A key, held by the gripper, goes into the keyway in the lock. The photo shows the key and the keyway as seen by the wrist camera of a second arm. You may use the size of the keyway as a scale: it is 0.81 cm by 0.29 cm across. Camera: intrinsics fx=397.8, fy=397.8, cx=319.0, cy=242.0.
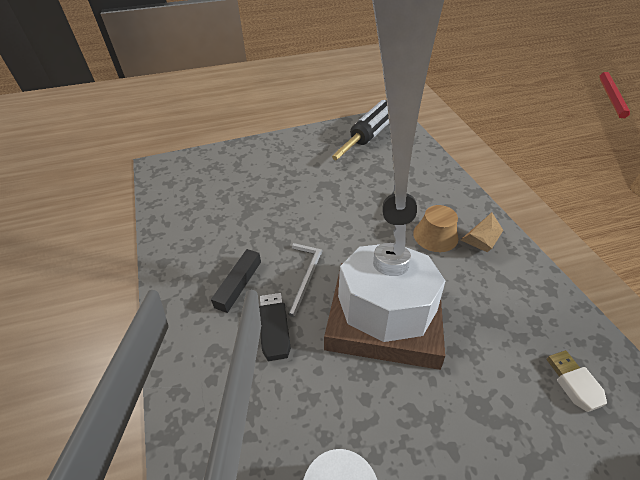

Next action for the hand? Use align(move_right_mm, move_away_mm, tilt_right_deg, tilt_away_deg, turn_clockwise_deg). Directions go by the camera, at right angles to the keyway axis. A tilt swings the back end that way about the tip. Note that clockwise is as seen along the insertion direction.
align(-3.4, 3.1, 7, -2, 6)

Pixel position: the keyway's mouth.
[392, 253]

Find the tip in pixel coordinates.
[398, 254]

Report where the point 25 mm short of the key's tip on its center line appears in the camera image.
[399, 217]

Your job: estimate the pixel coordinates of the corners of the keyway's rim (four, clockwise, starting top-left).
[386, 250], [399, 252], [399, 255], [385, 253]

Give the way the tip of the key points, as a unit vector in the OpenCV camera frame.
[0.09, 0.84, 0.54]

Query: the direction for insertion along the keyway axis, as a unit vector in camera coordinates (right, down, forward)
[-0.02, 0.80, 0.59]

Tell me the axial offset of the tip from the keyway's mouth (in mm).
2.2 mm

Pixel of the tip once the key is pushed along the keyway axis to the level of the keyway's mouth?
[397, 257]

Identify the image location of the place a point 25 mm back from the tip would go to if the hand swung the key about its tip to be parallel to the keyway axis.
[404, 219]
